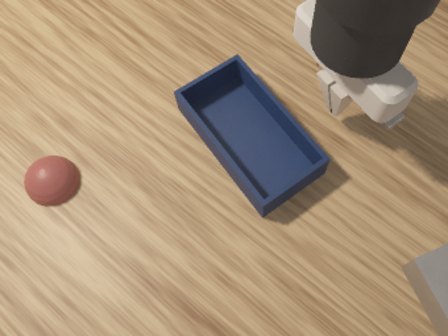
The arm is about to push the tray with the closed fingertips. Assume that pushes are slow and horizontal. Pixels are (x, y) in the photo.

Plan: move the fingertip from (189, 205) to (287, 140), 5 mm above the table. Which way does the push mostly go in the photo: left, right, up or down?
right

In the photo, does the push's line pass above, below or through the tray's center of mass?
Below it

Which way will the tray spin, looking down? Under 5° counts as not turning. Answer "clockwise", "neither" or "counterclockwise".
counterclockwise
